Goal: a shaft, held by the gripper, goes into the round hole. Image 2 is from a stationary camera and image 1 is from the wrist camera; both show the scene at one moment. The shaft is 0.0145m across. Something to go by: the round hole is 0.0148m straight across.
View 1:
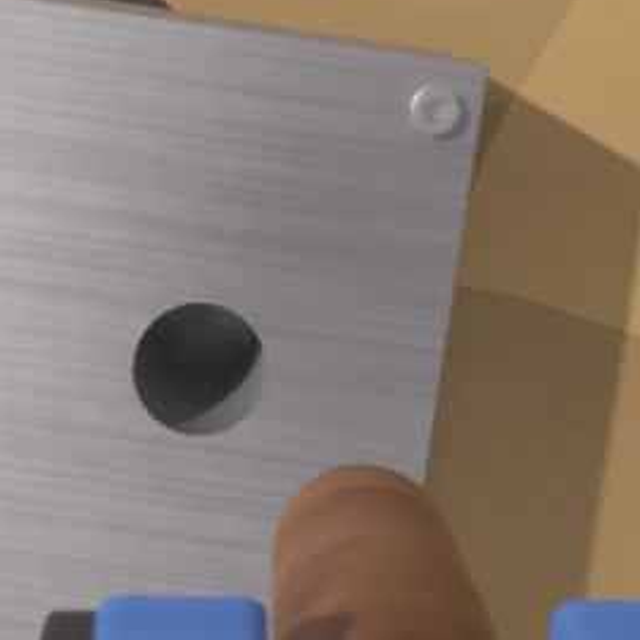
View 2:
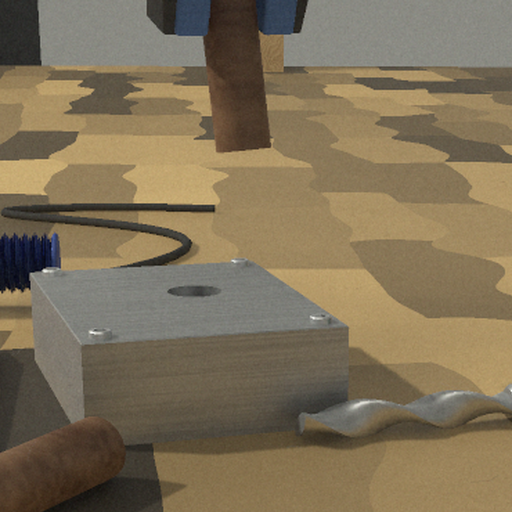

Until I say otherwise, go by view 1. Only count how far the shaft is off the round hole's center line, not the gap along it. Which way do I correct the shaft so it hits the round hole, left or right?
left
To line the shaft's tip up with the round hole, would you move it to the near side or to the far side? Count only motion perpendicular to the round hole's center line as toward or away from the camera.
near side
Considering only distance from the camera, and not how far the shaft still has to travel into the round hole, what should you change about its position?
Move it closer to the camera
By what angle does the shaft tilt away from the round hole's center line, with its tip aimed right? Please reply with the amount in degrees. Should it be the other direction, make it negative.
2
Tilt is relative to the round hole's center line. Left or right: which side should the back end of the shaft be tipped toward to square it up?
Right
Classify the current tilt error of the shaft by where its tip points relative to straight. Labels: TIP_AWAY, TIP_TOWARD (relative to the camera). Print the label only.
TIP_AWAY
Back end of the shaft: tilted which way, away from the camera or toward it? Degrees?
Toward the camera, 8°
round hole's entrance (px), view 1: (199, 369)
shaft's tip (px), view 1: (363, 558)
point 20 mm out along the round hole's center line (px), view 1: (197, 439)
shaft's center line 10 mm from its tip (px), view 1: (373, 605)
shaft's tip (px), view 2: (243, 150)
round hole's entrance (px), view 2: (194, 291)
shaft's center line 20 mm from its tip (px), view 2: (235, 71)
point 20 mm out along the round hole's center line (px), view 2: (193, 216)
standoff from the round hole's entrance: 36.8 mm
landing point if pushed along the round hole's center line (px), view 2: (245, 289)
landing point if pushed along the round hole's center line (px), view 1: (321, 397)
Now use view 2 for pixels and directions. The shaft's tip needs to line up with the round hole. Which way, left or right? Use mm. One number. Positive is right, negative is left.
-13.6
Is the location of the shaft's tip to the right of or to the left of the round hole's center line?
right
